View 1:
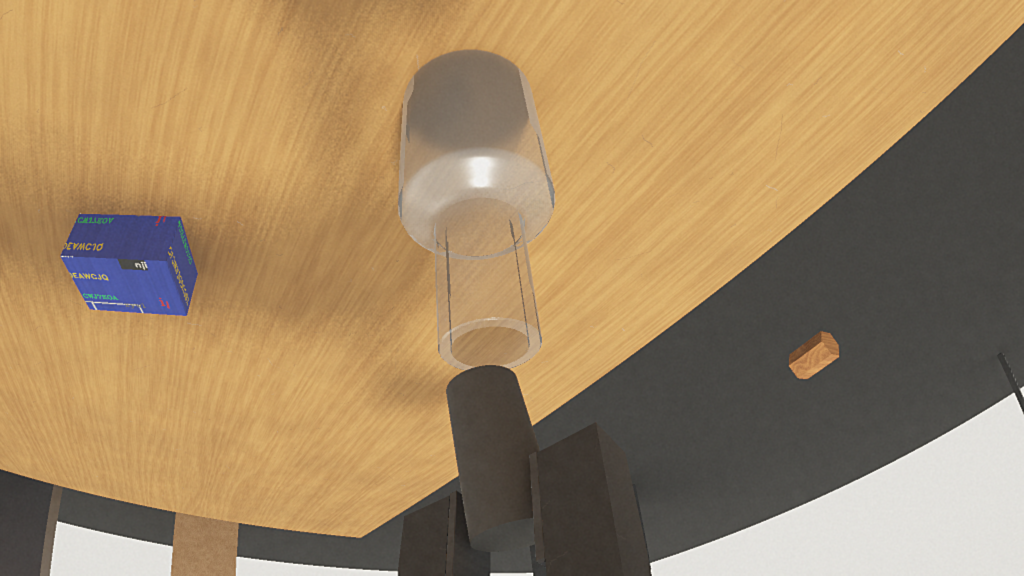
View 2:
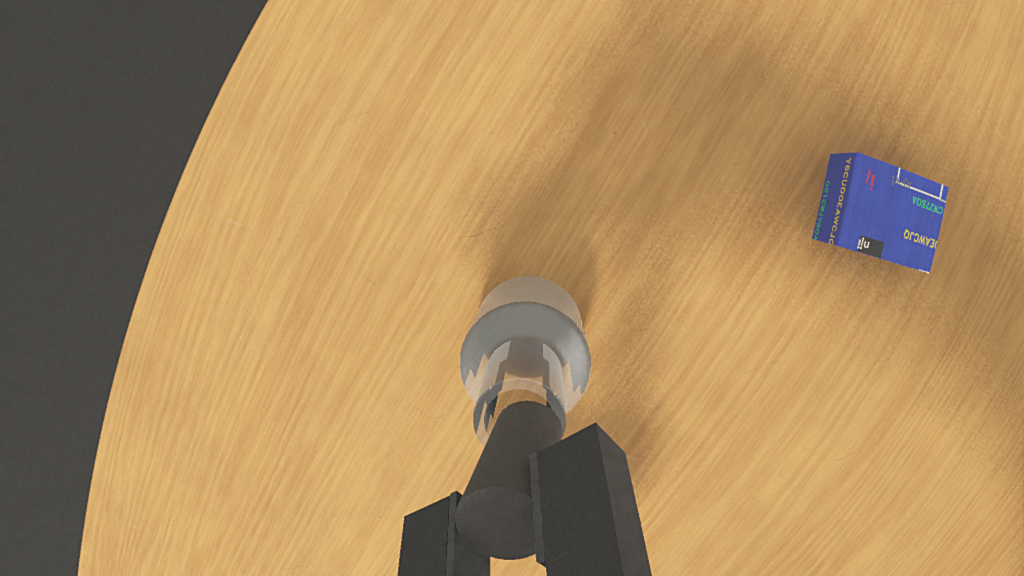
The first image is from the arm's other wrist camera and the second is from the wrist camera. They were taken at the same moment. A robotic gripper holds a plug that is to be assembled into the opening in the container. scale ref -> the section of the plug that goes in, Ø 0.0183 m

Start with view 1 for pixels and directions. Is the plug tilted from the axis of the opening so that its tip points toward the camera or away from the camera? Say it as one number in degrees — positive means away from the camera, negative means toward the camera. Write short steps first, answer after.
If it were straight, the plug would be seen about 63° from end-on
It's seen about 57° from end-on
Its rear end leans 63 - 57 = 6° toward the camera, so its tip points away from the camera
=> 6

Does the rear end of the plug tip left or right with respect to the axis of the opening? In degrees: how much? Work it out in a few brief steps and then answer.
Tip at (481, 386)
30 mm back along its center line: (509, 502)
If it were straight, that would be at (493, 509)
The difference has a component of 16.4 px right
At about 4.74 px/mm, that's 16.4 / 4.74 = 3.5 mm
Its rear end leans asin(3.5 / 30) = 7° that way, so its tip points left
=> 7° right

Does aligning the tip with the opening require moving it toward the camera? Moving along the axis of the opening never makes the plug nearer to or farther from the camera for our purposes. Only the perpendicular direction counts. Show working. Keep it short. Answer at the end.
View 1: tip at (481, 386), opening at (490, 348)
View 2: tip at (529, 430), opening at (519, 422)
Let g be the gap along the axis, d the offset away from view 1's camera, and s the offset to the right in view 1
s ≈ -2.9 mm
In view 1 it looks 8.9 mm out along the axis: 0.86 g + 0.51 d + 0.01 s = 8.9
In view 2 it looks 1.8 mm out along the axis: 0.41 g - 0.91 d + 0.1 s = 1.8
Solving: g = 9.3 mm, d = 1.9 mm
=> yes
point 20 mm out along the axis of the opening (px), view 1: (498, 424)
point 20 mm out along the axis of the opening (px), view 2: (515, 456)
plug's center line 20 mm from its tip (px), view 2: (516, 475)
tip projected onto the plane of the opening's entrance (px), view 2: (529, 415)
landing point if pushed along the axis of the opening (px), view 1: (478, 352)

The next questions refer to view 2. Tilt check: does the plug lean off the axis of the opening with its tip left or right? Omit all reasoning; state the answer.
right
